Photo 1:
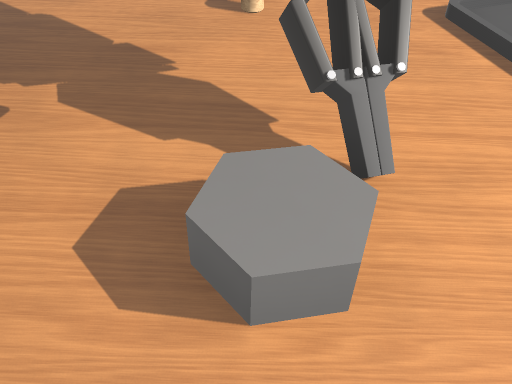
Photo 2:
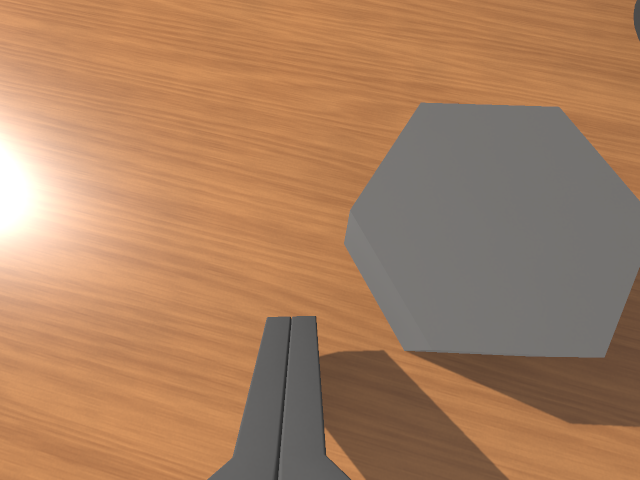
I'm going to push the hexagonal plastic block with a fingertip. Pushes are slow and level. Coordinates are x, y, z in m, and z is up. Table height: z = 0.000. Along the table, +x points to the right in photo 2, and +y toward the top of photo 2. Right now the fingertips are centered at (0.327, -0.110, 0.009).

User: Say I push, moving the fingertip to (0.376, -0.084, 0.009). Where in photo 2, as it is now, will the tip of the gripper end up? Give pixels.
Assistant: (432, 264)

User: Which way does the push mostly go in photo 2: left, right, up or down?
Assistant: right

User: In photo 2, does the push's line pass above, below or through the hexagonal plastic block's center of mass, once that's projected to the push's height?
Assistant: Through it

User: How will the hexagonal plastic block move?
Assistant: It slides along with almost no turn.

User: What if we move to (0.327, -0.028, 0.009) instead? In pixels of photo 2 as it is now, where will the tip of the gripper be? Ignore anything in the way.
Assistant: (297, 127)

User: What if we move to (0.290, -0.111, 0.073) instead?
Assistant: (37, 335)
